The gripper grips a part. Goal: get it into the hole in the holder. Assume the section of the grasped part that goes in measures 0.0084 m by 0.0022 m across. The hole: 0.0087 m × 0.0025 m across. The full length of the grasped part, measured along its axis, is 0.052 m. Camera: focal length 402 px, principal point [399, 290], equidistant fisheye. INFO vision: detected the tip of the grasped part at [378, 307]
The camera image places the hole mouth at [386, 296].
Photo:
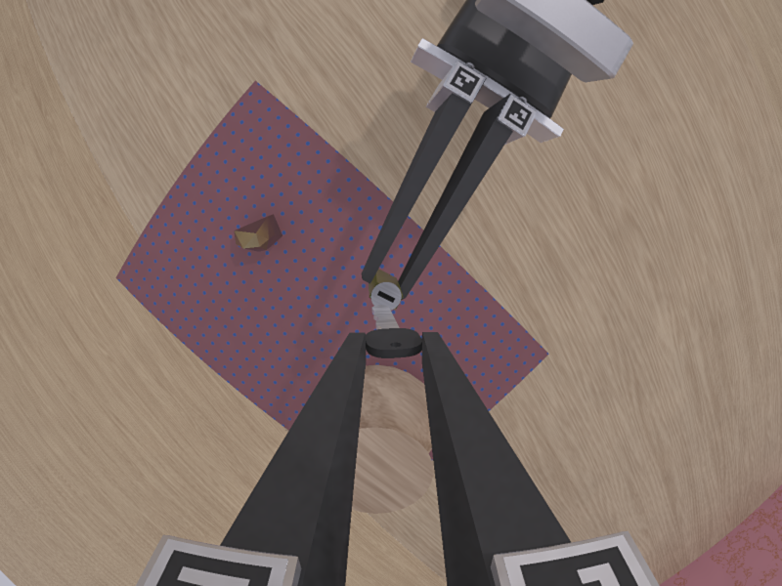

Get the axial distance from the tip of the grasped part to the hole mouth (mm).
7.6
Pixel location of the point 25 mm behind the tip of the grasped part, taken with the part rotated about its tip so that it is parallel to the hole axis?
[381, 326]
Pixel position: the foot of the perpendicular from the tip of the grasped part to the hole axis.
[387, 301]
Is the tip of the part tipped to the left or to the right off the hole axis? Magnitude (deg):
4.8 degrees left
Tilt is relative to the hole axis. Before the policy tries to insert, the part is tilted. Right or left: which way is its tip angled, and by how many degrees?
Left, 4.8 degrees
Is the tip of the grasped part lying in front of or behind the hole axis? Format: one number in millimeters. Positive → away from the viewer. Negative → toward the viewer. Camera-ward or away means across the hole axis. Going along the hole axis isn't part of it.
+2.1
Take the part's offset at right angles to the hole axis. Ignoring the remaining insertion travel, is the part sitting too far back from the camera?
Yes.
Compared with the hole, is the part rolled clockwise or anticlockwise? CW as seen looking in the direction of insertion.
Anticlockwise
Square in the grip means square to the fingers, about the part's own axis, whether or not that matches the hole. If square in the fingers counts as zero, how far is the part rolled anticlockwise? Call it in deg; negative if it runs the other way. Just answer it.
0.0
